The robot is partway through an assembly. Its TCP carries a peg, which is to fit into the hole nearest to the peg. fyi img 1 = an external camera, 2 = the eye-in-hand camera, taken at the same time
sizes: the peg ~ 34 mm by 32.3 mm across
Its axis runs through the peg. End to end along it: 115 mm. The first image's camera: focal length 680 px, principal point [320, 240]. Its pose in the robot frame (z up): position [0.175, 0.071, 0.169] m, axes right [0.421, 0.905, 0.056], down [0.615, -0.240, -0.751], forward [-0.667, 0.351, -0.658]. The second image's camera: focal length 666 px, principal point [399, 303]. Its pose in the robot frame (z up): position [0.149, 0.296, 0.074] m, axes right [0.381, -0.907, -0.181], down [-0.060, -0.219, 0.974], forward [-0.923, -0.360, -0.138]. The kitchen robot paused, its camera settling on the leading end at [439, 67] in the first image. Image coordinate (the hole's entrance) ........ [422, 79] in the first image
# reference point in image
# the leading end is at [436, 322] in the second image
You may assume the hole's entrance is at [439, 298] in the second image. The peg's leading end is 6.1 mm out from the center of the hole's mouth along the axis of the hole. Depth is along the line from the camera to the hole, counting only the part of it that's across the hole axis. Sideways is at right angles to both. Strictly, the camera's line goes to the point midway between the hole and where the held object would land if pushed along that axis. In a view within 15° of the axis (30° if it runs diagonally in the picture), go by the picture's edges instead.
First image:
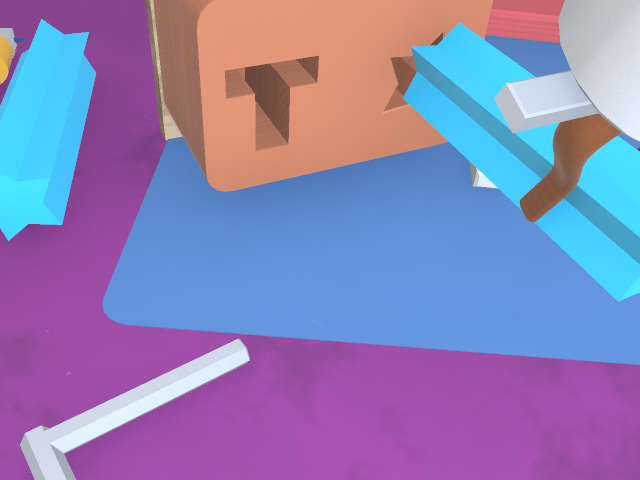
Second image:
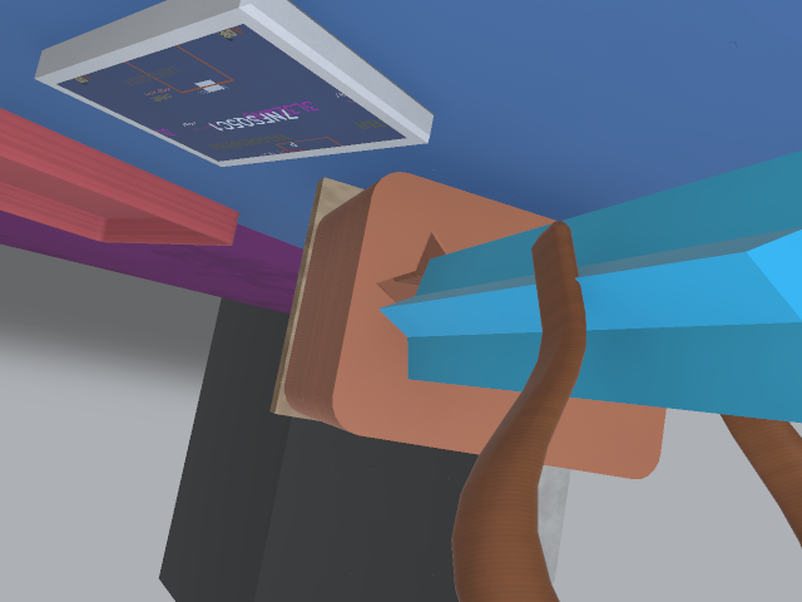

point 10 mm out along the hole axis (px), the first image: [436, 91]
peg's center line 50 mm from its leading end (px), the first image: [520, 134]
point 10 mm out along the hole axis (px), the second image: [455, 295]
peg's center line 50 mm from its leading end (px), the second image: [539, 314]
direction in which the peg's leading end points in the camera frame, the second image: [-0.38, 0.06, 0.92]
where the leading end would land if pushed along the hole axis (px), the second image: [427, 323]
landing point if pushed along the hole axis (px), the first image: [430, 60]
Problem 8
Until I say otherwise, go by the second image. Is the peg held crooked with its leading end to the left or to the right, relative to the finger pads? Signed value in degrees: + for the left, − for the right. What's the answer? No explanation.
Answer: 0
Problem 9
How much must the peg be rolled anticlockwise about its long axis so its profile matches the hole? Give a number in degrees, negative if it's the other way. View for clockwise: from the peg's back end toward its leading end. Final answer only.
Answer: 0
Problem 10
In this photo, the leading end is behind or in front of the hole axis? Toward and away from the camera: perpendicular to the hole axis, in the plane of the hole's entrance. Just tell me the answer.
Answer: in front
